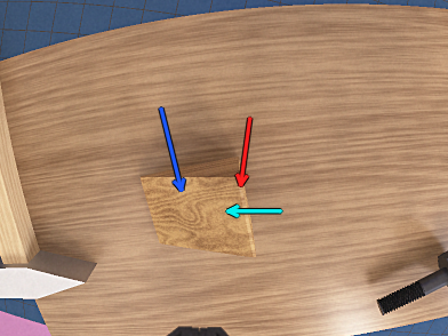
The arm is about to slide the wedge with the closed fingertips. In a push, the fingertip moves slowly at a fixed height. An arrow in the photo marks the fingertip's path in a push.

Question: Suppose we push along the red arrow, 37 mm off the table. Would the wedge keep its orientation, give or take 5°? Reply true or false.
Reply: false
